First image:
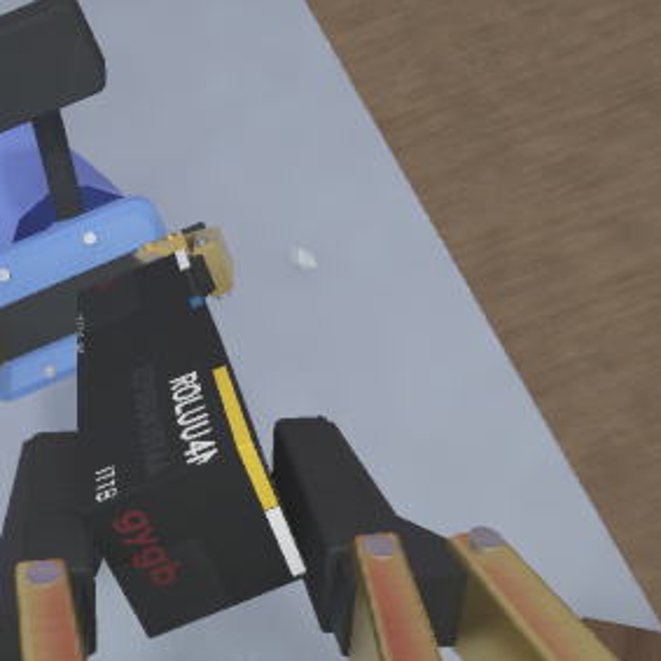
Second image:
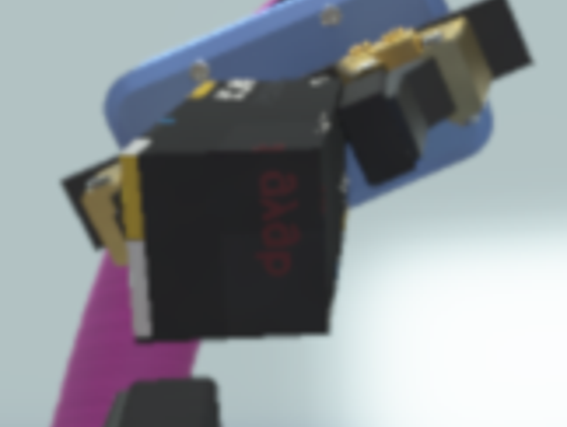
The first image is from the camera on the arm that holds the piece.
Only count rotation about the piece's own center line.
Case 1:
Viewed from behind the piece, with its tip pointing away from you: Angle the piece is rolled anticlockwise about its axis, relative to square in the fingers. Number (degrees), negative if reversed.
+22

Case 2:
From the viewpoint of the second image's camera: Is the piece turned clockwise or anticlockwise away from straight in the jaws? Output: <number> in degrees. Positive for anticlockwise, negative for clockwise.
-22

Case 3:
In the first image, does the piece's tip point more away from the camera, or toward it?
away

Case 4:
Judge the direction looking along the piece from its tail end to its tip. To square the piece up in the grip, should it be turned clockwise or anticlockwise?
clockwise

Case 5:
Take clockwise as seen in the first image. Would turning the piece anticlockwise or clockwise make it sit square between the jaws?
clockwise
